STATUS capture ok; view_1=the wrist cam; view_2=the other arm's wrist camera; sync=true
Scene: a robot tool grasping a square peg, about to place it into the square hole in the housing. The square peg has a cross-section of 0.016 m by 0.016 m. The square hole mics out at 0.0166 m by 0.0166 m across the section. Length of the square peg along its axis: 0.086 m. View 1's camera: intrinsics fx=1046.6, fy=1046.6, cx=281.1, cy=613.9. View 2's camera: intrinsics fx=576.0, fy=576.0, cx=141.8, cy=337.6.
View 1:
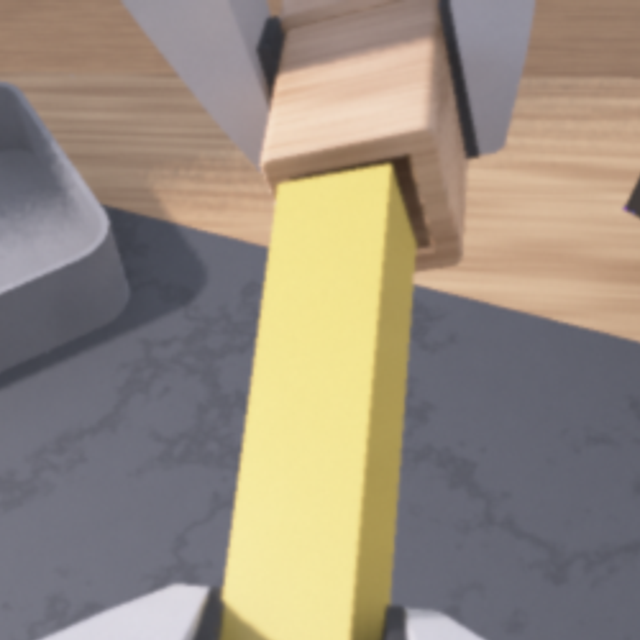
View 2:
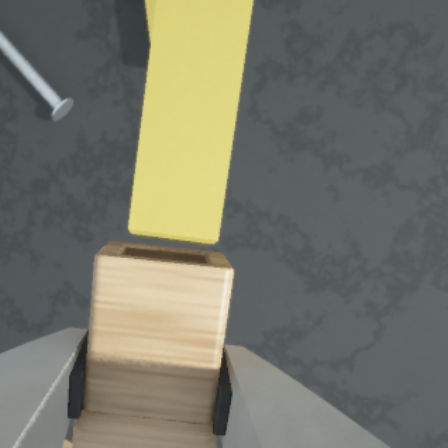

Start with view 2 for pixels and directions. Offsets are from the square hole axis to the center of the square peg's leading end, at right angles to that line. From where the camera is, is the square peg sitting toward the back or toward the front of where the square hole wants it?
front

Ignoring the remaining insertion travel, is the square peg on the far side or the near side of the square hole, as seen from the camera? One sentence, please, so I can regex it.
It is on the near side.

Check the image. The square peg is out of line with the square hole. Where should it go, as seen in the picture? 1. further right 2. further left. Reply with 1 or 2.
2

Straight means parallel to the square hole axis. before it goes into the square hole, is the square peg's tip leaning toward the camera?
yes

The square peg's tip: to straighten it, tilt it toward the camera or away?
Away, by 7°.

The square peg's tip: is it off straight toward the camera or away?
Toward, by 7°.
